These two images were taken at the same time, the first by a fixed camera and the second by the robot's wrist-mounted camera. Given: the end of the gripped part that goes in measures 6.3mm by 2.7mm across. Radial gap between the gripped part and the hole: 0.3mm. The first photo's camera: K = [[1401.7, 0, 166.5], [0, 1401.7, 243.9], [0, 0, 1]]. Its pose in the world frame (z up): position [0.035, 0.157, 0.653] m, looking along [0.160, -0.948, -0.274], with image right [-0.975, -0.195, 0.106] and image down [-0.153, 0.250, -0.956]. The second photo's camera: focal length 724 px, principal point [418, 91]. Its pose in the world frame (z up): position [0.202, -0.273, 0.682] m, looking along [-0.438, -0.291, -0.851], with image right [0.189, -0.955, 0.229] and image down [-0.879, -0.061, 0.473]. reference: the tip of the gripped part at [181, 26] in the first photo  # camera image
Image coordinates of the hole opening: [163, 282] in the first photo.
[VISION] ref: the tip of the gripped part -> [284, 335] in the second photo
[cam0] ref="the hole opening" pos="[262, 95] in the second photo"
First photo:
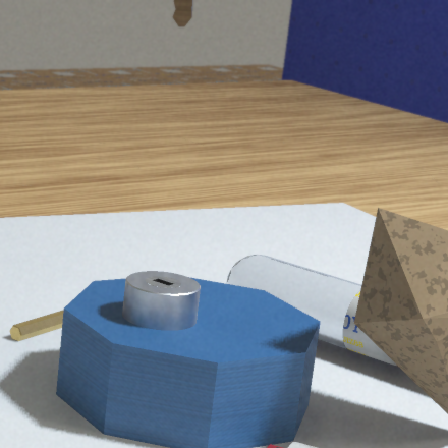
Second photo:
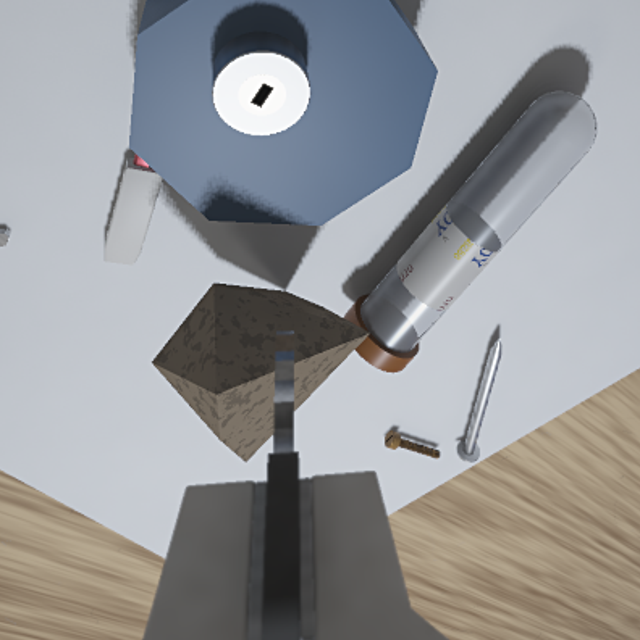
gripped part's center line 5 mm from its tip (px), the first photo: [182, 10]
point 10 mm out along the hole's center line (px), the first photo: [166, 254]
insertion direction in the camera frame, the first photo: [-0.11, 0.96, 0.27]
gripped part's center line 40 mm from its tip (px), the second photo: [281, 594]
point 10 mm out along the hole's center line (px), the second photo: [264, 114]
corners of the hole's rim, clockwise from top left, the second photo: [263, 82], [274, 87], [261, 107], [249, 102]
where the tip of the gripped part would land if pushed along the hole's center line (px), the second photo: [261, 84]
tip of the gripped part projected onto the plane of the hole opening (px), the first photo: [154, 281]
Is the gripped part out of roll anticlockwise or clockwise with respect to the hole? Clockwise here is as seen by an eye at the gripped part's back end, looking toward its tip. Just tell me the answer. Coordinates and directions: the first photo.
anticlockwise
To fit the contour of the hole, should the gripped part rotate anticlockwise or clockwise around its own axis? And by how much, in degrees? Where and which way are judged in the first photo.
clockwise, 31 degrees
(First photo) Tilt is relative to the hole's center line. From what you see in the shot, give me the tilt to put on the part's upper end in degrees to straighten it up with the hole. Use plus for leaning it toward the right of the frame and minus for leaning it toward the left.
4°
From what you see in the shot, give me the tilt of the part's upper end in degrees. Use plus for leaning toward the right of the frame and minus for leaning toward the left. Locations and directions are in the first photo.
-4°
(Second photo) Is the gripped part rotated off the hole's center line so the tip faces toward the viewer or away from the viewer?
away
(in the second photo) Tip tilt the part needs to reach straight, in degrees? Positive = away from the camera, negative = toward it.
-4°
